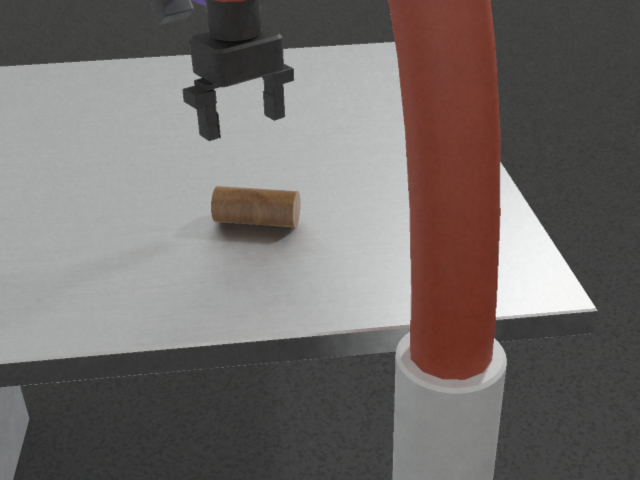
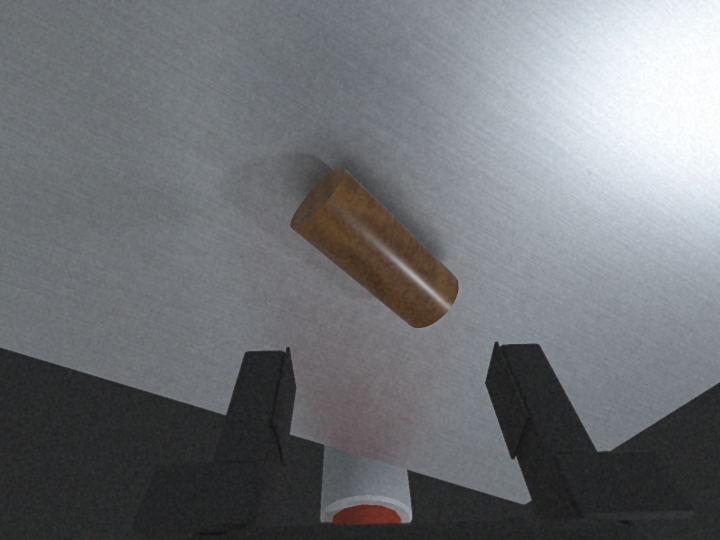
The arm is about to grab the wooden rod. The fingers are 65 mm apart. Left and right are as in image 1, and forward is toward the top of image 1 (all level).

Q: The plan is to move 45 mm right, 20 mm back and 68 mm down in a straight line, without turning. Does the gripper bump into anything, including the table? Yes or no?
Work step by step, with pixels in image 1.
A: Path of the gripper's tip: (243, 126) to (289, 193)
Height above the table: 109 mm to 41 mm
Nothing is in the way.
Answer: No
